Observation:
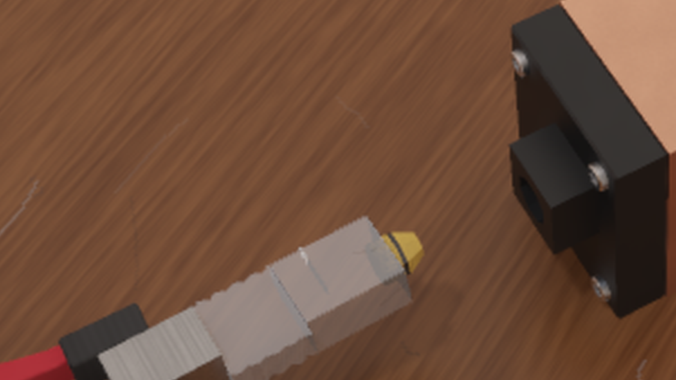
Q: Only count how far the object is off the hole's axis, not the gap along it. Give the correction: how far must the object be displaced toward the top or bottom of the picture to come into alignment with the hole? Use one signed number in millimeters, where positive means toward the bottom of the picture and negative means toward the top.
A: +2.1 mm

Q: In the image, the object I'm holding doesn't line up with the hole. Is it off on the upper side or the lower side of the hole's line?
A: upper

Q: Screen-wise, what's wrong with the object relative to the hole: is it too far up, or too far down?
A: It's too far up on the screen.

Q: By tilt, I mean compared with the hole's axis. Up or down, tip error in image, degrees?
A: Up 2°

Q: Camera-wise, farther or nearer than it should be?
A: Farther

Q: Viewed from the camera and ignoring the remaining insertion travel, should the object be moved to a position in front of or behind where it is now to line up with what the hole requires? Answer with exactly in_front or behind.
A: in_front
